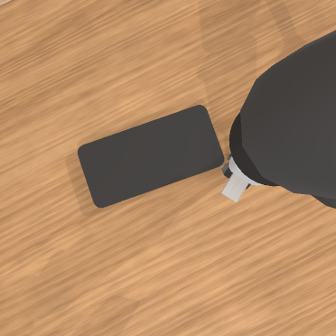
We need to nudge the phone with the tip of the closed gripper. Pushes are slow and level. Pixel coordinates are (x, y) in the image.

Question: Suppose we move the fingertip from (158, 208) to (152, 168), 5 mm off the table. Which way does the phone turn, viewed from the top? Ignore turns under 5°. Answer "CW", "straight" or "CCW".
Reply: straight
